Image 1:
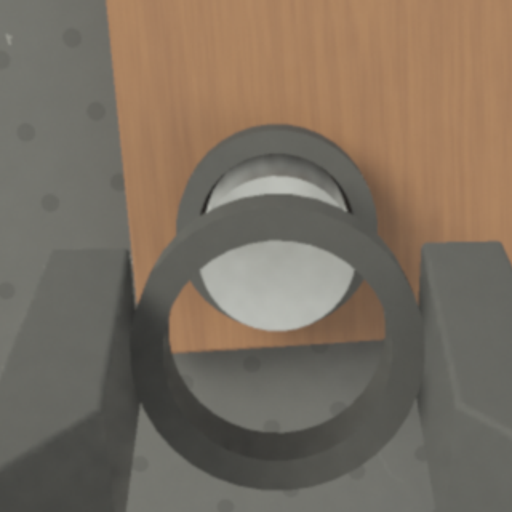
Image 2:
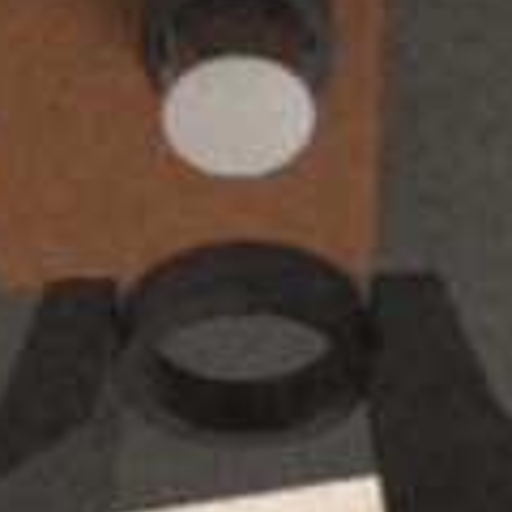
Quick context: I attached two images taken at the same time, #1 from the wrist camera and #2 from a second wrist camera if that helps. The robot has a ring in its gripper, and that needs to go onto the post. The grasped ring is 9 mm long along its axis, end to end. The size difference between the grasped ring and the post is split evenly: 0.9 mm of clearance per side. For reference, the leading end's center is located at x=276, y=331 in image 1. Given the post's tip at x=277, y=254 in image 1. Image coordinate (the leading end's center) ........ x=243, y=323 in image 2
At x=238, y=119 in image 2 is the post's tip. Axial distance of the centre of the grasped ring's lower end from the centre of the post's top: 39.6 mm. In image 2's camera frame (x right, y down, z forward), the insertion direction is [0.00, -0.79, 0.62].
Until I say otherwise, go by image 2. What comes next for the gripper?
It's lined up and straight, so slide it straight on.
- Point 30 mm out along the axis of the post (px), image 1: x=278, y=309
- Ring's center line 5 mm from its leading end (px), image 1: x=277, y=343
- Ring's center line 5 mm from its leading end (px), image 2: x=244, y=354
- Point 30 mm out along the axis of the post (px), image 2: x=240, y=267
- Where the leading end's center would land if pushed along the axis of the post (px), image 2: x=239, y=119
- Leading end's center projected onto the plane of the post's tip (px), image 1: x=275, y=254
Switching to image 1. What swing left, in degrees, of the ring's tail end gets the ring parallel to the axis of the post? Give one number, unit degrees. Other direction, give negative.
0
